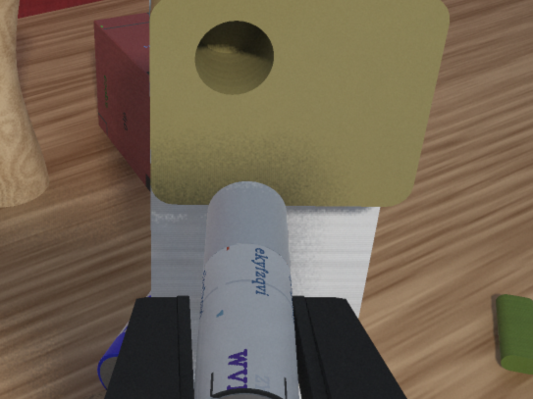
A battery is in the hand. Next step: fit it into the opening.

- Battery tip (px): x=246, y=213
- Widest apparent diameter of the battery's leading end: 79 px
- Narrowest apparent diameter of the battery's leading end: 64 px

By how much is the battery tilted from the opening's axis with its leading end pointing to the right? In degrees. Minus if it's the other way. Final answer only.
+4

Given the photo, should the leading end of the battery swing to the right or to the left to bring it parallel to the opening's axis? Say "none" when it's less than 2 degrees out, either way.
Left
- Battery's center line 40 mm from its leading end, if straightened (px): x=266, y=372
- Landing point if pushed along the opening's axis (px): x=235, y=120
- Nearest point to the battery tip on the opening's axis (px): x=246, y=143
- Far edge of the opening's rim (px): x=239, y=94

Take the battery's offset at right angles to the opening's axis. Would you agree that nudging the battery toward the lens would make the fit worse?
No

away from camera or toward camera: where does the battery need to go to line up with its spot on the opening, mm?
toward camera, 14 mm
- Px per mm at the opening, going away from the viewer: 4.5
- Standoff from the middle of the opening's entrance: 36 mm
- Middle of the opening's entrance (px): x=234, y=58
